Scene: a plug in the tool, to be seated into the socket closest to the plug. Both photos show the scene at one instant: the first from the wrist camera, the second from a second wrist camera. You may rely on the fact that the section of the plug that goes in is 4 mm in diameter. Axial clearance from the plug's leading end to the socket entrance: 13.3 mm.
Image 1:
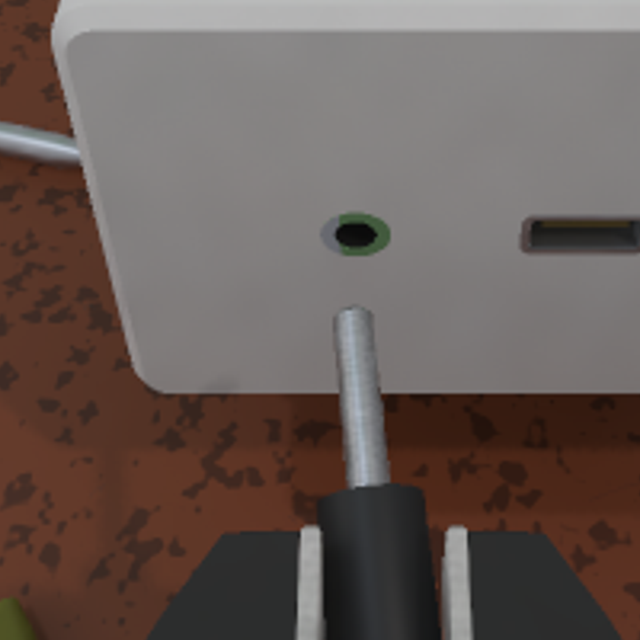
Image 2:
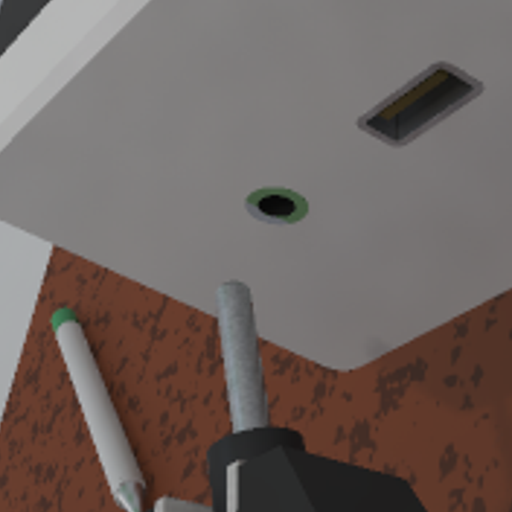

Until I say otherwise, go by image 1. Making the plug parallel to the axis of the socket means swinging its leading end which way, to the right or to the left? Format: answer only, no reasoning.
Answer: right

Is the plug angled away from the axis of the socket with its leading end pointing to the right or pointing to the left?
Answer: left

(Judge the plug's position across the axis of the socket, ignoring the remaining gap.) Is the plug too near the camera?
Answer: Yes

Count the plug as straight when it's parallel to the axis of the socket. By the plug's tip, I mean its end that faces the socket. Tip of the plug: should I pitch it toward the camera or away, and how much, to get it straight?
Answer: Away, 12.0°

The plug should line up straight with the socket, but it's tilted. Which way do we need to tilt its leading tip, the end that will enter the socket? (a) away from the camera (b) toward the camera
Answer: a
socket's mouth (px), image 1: (355, 234)
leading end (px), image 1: (351, 311)
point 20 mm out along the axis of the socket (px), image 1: (352, 398)
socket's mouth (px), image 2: (276, 206)
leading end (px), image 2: (231, 287)
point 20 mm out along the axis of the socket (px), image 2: (263, 358)
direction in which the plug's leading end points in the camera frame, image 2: [-0.15, -0.71, 0.68]
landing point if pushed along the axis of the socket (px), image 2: (243, 189)
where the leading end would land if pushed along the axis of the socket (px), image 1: (354, 206)

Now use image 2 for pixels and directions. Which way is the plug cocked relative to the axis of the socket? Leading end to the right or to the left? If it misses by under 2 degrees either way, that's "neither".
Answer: left

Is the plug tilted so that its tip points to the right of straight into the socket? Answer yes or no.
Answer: no
